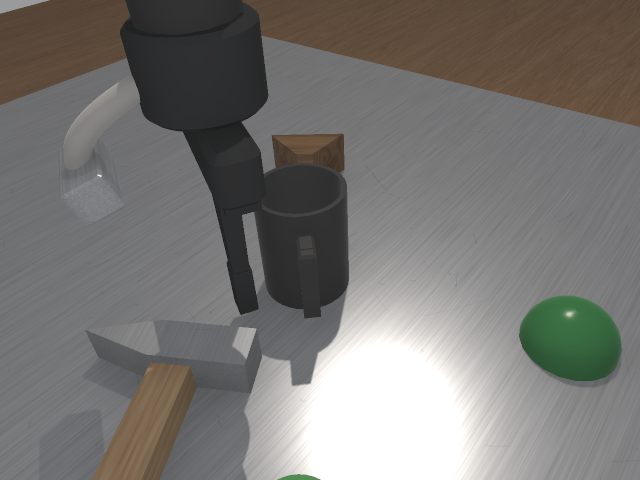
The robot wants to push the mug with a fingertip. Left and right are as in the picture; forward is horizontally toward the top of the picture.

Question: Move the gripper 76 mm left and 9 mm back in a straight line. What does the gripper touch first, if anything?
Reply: Nothing
